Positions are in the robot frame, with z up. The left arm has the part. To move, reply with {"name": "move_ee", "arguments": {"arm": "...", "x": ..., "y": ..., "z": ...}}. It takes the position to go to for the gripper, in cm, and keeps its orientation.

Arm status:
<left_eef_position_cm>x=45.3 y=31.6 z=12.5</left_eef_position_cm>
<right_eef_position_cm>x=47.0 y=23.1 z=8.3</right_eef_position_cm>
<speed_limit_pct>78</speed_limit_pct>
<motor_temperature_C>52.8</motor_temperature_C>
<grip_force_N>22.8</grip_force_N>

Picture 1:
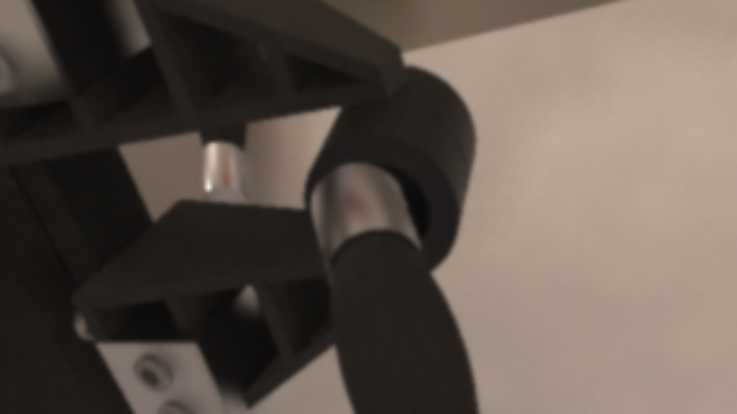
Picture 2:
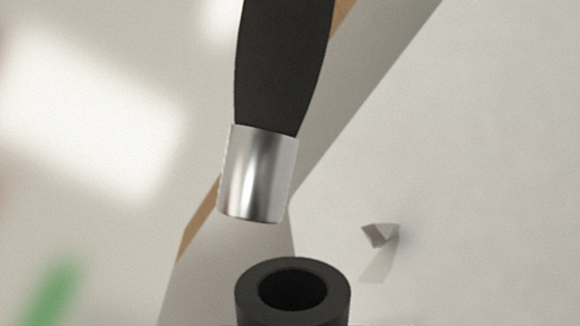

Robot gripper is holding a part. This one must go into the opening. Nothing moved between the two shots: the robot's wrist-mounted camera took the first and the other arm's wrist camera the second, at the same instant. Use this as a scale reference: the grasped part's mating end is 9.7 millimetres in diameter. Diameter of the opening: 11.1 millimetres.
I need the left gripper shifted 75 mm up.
{"name": "move_ee", "arguments": {"arm": "left", "x": 45.3, "y": 31.6, "z": 20.0}}
